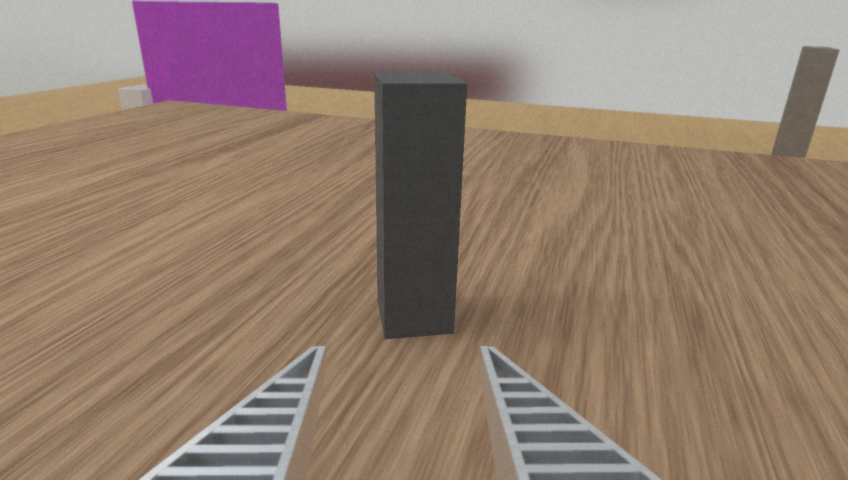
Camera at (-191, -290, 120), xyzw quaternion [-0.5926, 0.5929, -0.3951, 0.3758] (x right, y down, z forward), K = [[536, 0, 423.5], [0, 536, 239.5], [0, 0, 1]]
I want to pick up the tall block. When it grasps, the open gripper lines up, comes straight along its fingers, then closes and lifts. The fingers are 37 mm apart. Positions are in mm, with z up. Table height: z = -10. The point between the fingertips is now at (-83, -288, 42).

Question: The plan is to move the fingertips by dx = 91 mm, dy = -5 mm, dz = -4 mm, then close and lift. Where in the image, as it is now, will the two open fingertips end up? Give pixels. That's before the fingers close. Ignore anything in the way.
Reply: (372, 227) and (465, 228)

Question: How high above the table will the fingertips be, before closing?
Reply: 48 mm

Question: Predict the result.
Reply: It's held firmly, and lifts cleanly.

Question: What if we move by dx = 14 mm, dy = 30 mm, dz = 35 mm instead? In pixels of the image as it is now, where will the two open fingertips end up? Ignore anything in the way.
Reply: (197, 196) and (355, 198)

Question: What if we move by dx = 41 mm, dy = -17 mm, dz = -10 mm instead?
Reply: (402, 304) and (517, 304)
